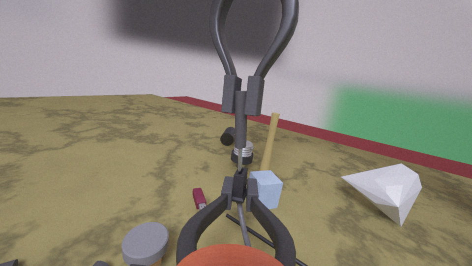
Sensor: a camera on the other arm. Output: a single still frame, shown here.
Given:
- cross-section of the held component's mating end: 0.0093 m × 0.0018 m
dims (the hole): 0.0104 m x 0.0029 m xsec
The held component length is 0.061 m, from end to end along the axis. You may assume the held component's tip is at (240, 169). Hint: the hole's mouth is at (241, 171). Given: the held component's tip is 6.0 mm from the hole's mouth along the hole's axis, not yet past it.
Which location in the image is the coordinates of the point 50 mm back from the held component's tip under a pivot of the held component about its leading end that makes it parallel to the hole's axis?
(243, 107)

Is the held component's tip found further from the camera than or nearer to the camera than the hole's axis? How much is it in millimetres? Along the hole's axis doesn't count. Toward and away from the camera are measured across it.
nearer, 8.3 mm

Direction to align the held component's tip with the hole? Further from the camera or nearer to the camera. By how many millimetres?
further, 8.3 mm

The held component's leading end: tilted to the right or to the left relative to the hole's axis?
right

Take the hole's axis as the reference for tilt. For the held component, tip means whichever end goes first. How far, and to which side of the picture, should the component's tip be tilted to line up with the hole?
2.1° to the left

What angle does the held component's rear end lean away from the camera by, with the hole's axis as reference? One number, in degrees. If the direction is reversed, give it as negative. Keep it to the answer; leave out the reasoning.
+1.6

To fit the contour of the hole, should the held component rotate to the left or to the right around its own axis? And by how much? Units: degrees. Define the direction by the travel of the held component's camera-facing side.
Can't tell exactly from this view: probably between 35.0° left and 5.0° right. I'd look again from closer, or from another side.

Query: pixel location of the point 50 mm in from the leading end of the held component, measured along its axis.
(241, 106)

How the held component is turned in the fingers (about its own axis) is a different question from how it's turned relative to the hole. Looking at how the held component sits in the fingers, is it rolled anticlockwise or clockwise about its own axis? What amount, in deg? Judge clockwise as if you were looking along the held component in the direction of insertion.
Unclear from this view: probably between 1.0° anticlockwise and 42.0° anticlockwise. I'd look again from closer, or from another side.

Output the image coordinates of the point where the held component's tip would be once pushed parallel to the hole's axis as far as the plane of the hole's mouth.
(239, 176)

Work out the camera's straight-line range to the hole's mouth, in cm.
16.0 cm

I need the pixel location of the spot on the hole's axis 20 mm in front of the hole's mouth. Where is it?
(242, 149)

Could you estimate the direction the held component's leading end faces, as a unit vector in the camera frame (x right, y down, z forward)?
[-0.01, 0.97, 0.26]

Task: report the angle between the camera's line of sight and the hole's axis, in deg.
61.8°

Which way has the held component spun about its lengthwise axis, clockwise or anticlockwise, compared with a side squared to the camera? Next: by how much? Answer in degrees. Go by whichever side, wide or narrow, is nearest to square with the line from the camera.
Can't tell exactly from this view: somewhere between 46.0° clockwise and 5.0° clockwise. I'd look again from closer, or from another side.
